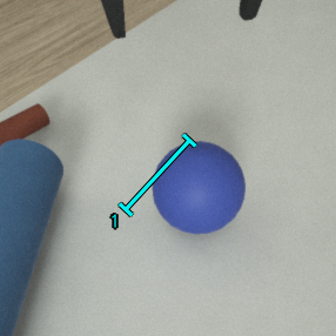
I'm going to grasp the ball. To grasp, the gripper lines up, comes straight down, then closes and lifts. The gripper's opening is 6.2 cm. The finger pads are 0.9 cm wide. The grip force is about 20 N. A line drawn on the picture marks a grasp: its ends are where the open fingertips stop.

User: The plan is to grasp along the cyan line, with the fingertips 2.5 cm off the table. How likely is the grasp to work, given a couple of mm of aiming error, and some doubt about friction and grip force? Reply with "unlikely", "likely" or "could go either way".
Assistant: unlikely
